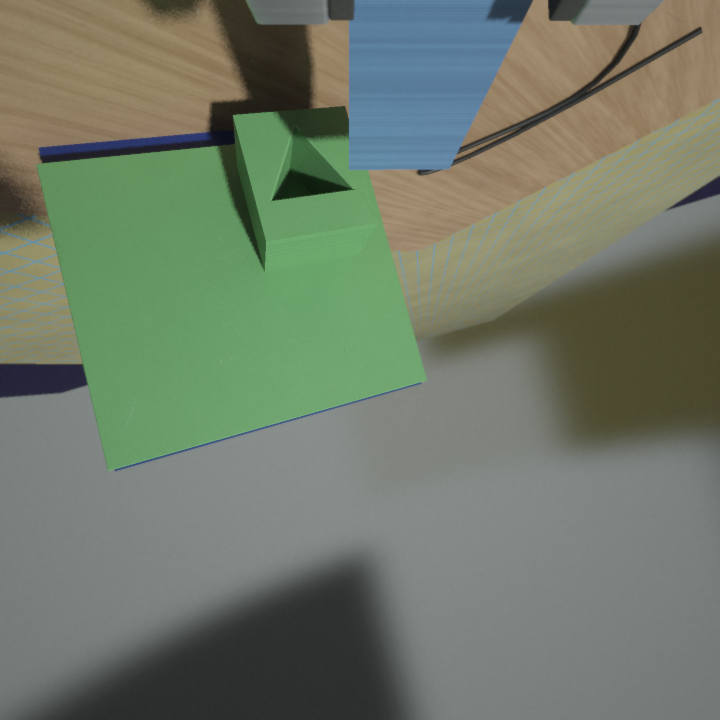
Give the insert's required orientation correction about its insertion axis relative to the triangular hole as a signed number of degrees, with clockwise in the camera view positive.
-14°
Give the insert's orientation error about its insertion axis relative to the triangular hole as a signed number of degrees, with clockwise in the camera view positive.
14°
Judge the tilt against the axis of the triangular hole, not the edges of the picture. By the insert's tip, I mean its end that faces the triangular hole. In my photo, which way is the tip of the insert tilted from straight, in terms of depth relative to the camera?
Away from the camera
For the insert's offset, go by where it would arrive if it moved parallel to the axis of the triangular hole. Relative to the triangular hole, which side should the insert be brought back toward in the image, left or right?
Left
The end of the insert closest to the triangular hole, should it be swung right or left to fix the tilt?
It should be swung left.
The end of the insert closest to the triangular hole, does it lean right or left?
It leans right.
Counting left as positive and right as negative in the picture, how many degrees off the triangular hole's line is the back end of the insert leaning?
10°
